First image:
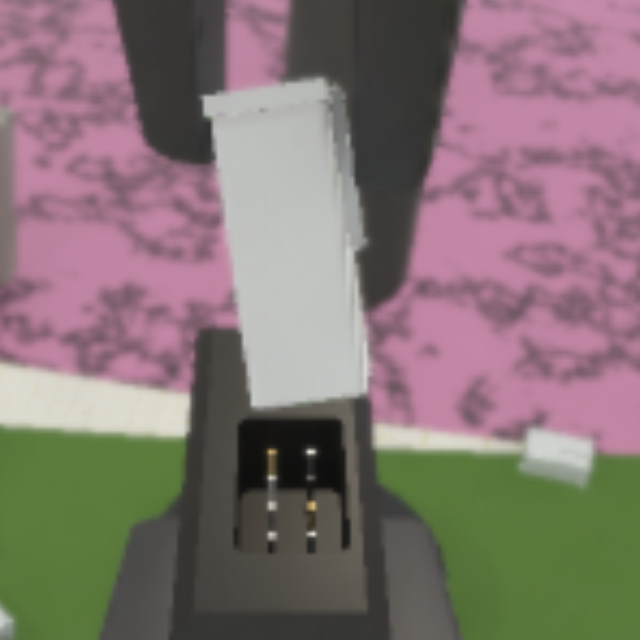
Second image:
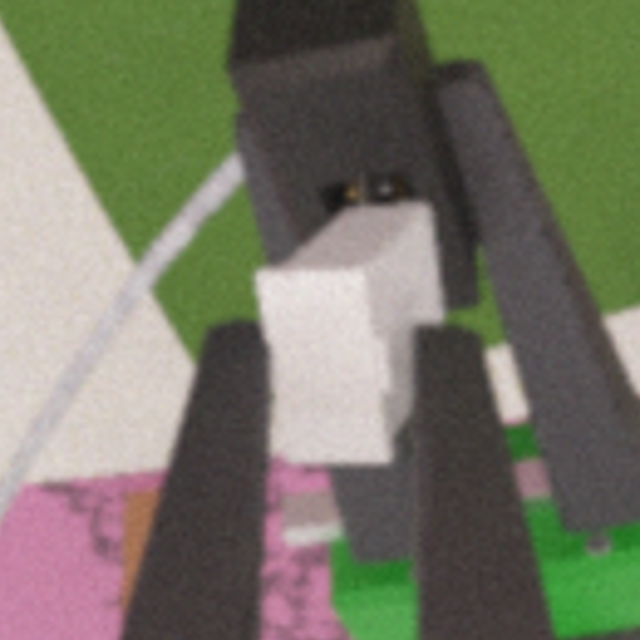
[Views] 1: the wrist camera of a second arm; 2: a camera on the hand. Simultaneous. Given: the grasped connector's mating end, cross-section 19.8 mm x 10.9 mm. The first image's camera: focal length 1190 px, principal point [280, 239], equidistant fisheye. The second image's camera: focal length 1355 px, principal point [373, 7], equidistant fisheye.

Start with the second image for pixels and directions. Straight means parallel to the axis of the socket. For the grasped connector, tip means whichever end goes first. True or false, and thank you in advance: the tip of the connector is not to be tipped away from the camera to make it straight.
True
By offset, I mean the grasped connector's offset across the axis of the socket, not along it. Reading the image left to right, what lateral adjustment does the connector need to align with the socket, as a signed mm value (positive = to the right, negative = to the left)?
-1.8 mm
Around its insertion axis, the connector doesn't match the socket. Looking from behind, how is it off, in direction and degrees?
Clockwise by 3°
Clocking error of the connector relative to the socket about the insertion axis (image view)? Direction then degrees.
CW 3 deg
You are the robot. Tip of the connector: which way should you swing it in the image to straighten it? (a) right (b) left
b
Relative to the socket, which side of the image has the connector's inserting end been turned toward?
Right
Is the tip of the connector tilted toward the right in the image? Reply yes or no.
yes
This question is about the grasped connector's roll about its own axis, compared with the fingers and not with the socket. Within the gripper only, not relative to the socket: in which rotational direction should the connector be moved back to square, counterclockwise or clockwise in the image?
Clockwise
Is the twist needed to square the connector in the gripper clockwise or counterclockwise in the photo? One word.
clockwise
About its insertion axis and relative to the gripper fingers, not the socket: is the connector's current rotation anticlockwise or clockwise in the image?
anticlockwise
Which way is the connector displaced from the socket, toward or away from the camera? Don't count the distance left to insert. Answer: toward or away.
toward
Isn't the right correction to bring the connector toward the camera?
No
